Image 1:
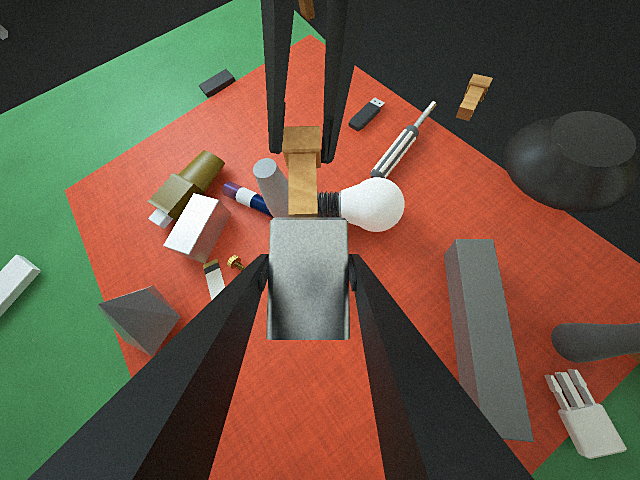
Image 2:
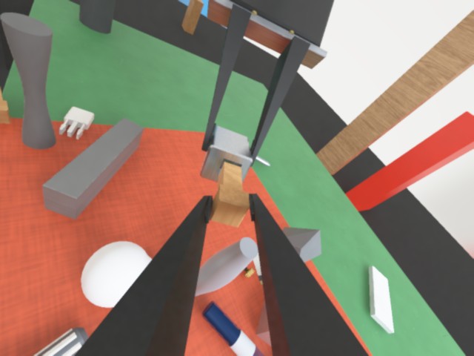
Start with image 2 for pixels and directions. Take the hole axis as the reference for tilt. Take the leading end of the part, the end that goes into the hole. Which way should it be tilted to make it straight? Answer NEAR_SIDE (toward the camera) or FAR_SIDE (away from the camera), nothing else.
FAR_SIDE
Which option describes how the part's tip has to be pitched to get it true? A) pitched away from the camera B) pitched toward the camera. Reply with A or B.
A
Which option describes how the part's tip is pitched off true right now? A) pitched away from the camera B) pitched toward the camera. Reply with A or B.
B
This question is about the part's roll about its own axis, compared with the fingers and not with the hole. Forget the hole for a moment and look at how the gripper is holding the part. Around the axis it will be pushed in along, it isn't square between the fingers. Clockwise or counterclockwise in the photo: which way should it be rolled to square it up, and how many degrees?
counterclockwise, 24 degrees
